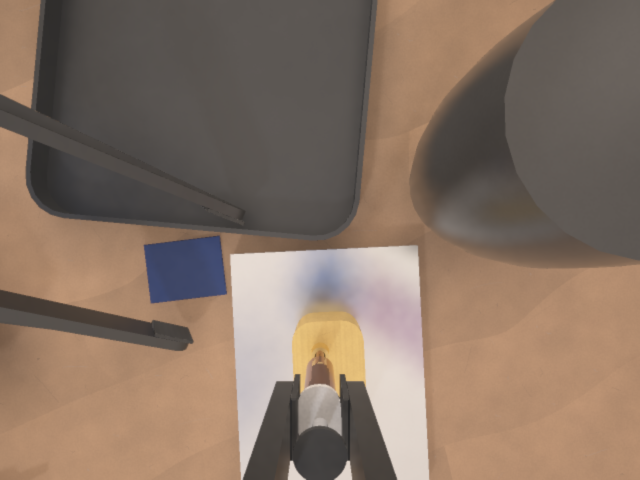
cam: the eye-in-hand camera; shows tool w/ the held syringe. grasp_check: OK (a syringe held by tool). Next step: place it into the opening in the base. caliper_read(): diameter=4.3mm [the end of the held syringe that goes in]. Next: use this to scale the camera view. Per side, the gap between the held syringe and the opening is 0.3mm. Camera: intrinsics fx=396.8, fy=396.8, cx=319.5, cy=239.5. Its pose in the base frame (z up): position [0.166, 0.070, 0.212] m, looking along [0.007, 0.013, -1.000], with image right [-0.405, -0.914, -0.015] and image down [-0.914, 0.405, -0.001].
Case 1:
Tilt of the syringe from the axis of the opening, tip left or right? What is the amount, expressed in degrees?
Left, 1°
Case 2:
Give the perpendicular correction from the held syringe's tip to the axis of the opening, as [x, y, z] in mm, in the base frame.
[-1.0, 0.4, 0.0]
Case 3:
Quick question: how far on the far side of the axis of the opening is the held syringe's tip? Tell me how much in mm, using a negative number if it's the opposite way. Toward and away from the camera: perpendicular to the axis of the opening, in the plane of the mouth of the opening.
-1.1
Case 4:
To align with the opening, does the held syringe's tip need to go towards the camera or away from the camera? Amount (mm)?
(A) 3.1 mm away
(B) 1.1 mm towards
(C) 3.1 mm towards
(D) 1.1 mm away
D
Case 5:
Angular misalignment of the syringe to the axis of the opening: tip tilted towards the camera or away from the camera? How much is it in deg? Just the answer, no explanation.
0°
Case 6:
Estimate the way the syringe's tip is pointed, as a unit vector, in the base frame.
[0.01, 0.01, -1.00]
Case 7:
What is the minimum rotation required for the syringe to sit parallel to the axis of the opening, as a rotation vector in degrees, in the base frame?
[-1, 0, 0]
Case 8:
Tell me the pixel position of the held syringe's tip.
(320, 354)
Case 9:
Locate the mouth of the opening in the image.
(320, 356)
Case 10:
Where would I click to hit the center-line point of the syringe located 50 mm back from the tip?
(320, 401)
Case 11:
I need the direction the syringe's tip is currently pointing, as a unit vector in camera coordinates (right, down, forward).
[0.00, 0.00, 1.00]
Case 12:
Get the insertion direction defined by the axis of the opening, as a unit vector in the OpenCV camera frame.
[0.02, 0.00, 1.00]
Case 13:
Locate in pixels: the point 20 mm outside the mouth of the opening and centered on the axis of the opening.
(319, 371)
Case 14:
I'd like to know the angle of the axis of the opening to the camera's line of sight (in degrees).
16°
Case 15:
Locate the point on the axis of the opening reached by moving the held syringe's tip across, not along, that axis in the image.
(320, 356)
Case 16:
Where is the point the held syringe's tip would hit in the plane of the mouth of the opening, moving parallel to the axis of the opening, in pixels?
(320, 354)
